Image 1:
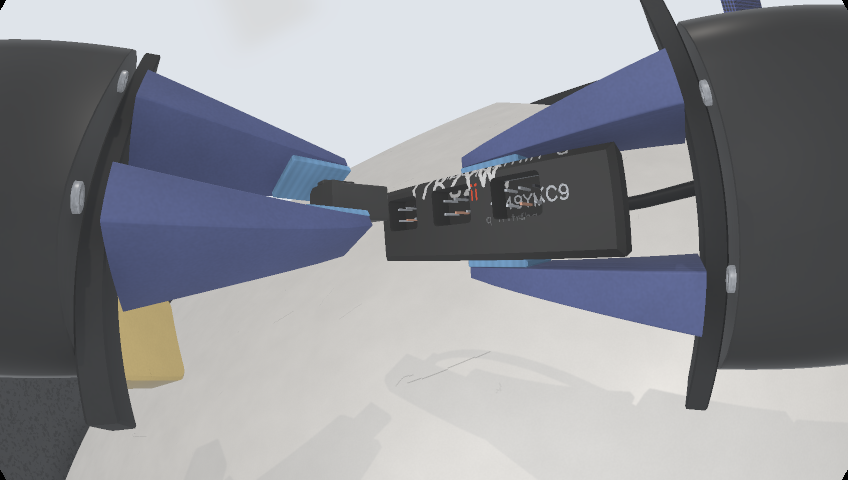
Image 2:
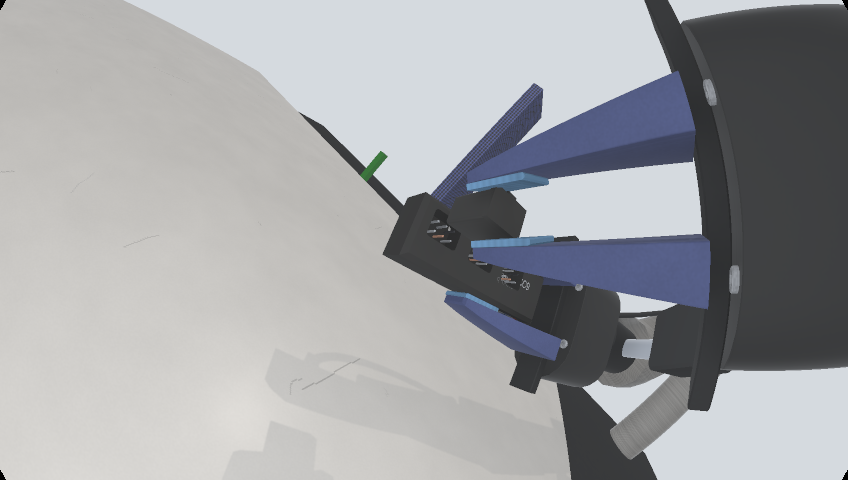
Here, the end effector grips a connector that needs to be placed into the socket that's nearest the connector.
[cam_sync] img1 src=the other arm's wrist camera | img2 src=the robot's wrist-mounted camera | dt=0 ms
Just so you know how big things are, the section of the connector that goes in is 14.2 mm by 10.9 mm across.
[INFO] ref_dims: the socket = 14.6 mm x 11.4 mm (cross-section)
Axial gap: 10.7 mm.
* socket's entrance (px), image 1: (402, 214)
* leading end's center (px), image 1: (375, 205)
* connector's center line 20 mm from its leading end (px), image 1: (321, 203)
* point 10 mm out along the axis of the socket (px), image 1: (379, 214)
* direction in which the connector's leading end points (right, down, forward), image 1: [0.71, -0.04, 0.70]
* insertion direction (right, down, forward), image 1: [0.70, -0.05, 0.71]
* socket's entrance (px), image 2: (445, 230)
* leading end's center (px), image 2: (464, 219)
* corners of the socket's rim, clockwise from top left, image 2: (436, 207), (463, 226), (454, 251), (426, 234)
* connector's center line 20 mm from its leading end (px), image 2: (507, 212)
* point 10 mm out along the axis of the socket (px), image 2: (462, 228)
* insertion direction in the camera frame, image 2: [-0.55, 0.04, 0.84]
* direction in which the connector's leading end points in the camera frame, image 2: [-0.55, 0.05, 0.84]
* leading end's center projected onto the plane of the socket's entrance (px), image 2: (446, 221)
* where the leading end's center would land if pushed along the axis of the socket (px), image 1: (399, 206)

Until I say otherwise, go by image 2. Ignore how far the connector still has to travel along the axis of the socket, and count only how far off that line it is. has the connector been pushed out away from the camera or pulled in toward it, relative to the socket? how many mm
pushed out away from the camera, 0.8 mm

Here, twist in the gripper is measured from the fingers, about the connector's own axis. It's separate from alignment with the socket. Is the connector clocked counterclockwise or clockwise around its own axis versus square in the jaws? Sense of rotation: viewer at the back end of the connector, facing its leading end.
clockwise
